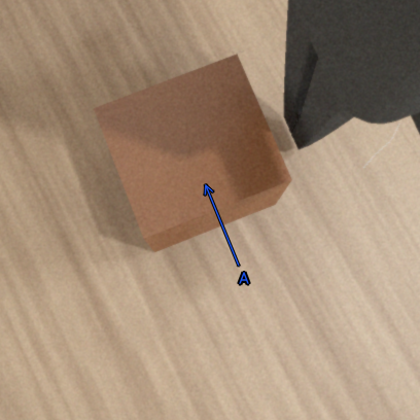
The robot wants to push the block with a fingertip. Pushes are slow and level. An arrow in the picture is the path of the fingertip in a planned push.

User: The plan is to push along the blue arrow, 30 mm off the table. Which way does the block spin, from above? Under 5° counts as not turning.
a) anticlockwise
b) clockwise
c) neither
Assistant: c
